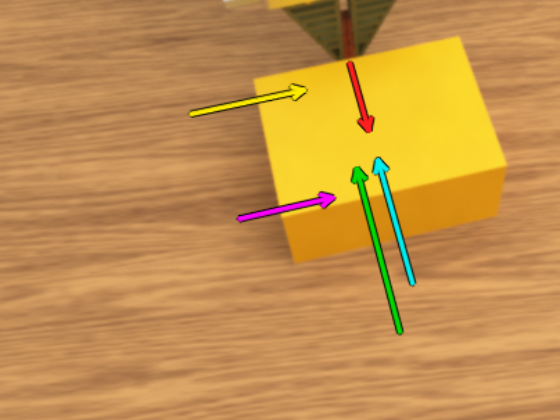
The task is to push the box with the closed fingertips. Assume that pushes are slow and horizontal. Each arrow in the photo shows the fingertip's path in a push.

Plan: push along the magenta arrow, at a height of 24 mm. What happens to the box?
It slides, and turns counterclockwise by about 15° (seen from above).
